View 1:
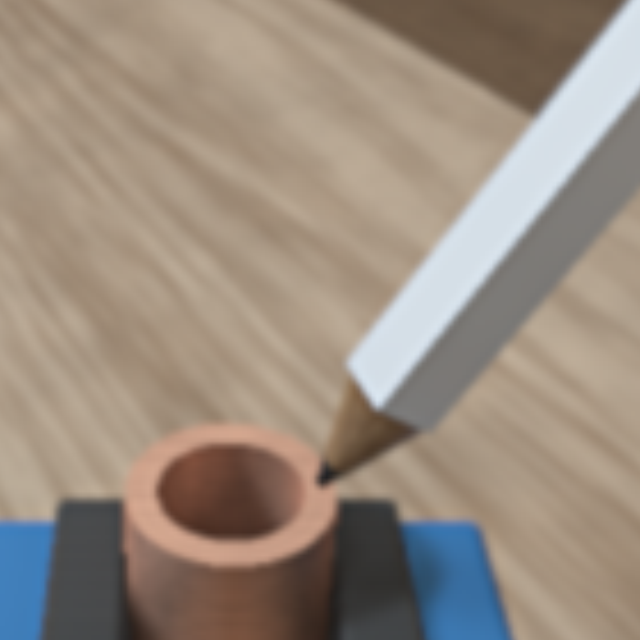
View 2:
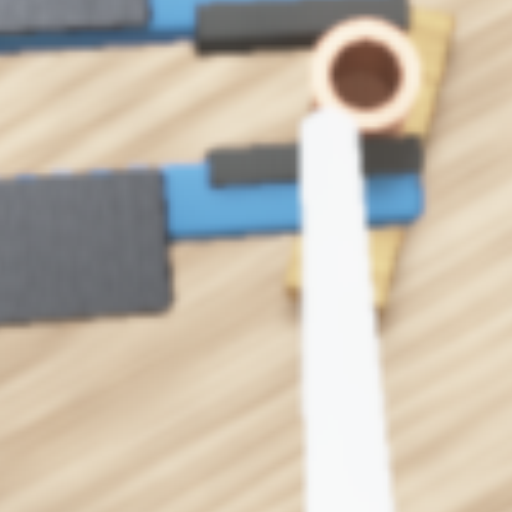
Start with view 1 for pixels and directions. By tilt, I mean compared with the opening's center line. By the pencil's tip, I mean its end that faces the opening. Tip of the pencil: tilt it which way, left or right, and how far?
29° to the right

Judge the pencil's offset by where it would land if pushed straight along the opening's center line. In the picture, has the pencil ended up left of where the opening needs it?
No

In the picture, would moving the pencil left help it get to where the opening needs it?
Yes

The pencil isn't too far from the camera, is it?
No, it isn't.

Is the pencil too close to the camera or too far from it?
Too close

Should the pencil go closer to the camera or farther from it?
Farther
